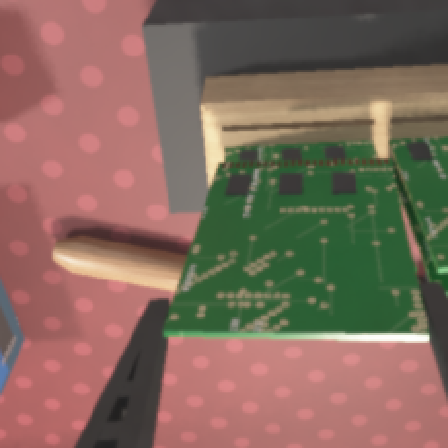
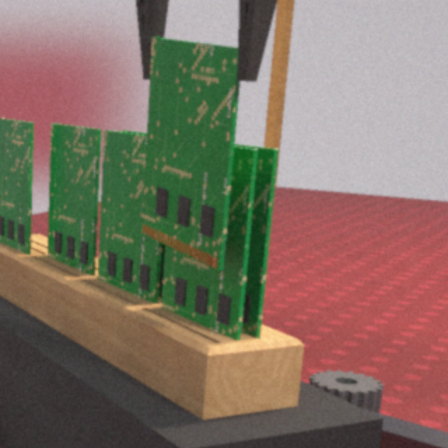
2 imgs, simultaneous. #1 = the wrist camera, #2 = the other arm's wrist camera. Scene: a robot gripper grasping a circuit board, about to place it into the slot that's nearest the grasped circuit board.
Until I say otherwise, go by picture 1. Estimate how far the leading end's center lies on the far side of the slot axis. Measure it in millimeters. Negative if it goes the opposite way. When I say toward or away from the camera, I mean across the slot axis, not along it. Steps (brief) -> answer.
Picture 1: leading end at (303, 161), slot at (298, 125)
Picture 2: leading end at (179, 250), slot at (179, 324)
Let g be the gap along the axis, d the offset away from picture 1's camera, and s the offset to the right in picture 1
s ≈ 0.1 mm
In picture 1 it looks 10.7 mm out along the axis: 0.47 g + 0.88 d = 10.7
In picture 2 it looks 25.6 mm out along the axis: 0.97 g + 0.15 d + 0.2 s = 25.6
Solving: g = 26.7 mm, d = -2.1 mm
Answer: -2.1
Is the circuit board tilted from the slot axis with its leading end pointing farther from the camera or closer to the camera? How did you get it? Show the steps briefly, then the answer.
Leading end at (303, 161)
50 mm back along its center line: (296, 270)
If it were straight, that would be at (318, 280)
The difference has a component of 11.6 px closer to the camera
At about 3.56 px/mm, that's 11.6 / 3.56 = 3.3 mm
Its back end leans asin(3.3 / 50) = 4° that way, so its leading end points farther from the camera
Answer: Farther
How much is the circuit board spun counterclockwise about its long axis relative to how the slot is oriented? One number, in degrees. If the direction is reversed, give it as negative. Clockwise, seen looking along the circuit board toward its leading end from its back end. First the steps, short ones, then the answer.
Across its leading end, its midline runs from (220, 163) to (389, 159)
Matched to the slot, that would run from (220, 161) to (389, 161)
So it's rolled about 2° counterclockwise
Answer: 2
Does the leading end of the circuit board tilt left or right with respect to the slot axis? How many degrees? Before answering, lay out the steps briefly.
Leading end at (303, 161)
50 mm back along its center line: (296, 270)
If it were straight, that would be at (318, 280)
The difference has a component of 20.3 px left
At about 4.64 px/mm, that's 20.3 / 4.64 = 4.4 mm
Its back end leans asin(4.4 / 50) = 5° that way, so its leading end points right
Answer: 5° right
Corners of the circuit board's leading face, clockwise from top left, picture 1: (220, 161), (389, 157), (389, 162), (221, 166)
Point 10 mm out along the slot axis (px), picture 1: (300, 139)
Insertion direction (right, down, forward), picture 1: [0.01, -0.48, 0.88]
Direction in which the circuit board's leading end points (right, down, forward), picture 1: [0.10, -0.43, 0.90]
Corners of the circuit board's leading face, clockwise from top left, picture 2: (142, 234), (145, 233), (222, 270), (218, 270)
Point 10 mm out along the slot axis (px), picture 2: (181, 297)
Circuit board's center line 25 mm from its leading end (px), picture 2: (184, 180)
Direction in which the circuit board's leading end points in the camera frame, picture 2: [-0.01, 0.92, 0.39]
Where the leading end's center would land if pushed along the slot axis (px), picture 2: (174, 324)
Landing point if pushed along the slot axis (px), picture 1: (298, 119)
